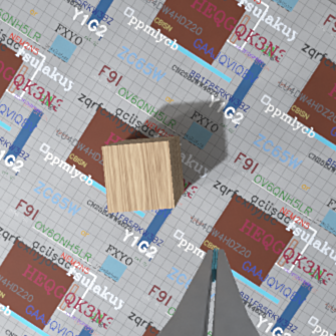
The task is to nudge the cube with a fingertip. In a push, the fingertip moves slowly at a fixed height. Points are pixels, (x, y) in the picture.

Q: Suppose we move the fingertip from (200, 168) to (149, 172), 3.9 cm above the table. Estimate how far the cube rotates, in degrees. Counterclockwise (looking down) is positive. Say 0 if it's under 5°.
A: 0
